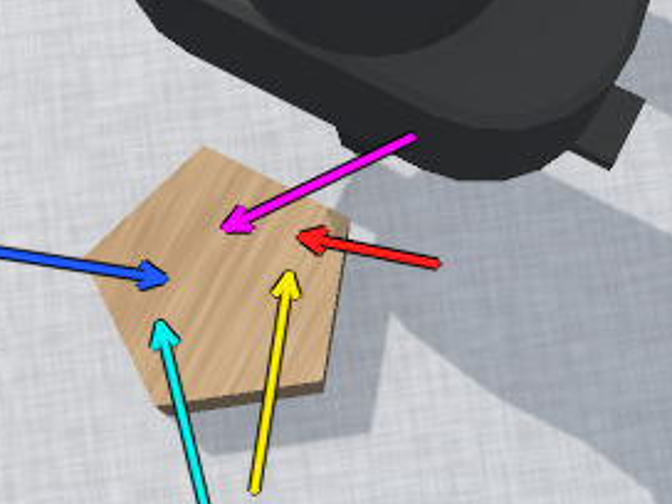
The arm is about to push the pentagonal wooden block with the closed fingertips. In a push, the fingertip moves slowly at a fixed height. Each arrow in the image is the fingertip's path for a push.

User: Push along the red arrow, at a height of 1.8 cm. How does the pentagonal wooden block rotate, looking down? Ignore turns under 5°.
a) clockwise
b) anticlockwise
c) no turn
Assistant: b
